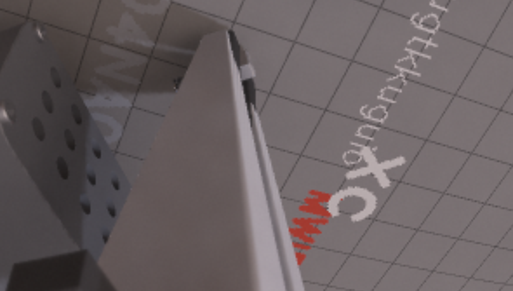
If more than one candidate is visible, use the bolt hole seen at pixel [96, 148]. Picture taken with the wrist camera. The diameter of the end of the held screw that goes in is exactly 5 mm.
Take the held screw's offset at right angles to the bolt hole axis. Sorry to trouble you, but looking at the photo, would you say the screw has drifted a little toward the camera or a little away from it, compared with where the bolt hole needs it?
away
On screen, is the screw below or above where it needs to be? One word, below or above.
above
